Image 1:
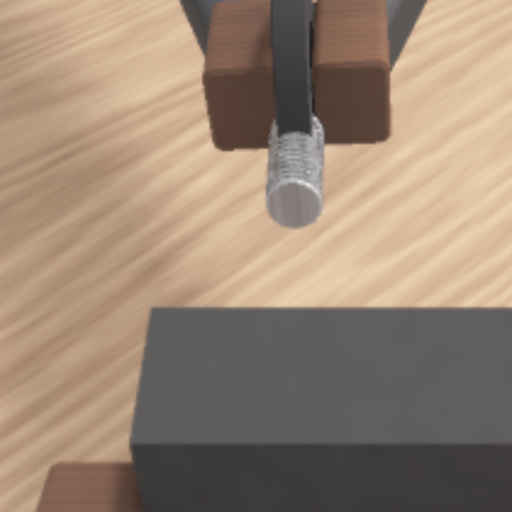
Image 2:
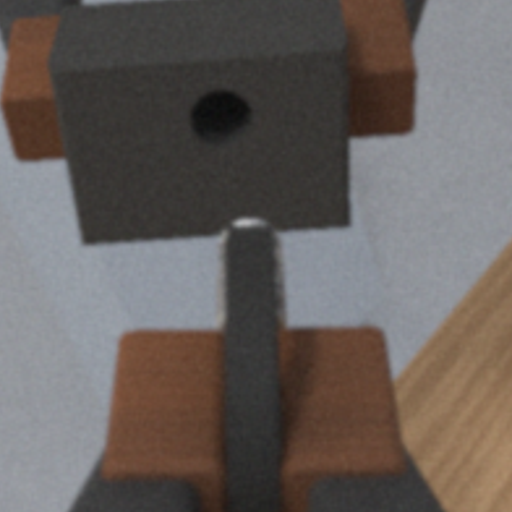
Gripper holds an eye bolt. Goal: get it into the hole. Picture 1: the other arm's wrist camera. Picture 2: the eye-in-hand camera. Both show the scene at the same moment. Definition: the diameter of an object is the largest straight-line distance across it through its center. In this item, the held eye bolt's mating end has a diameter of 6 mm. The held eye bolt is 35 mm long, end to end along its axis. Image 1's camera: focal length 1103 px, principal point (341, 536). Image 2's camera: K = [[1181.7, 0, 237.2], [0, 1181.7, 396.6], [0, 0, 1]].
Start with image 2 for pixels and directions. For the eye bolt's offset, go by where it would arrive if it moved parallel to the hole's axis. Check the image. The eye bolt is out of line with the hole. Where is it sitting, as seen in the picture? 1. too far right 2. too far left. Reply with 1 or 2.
1
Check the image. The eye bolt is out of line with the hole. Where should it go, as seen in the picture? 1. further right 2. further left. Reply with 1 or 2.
2
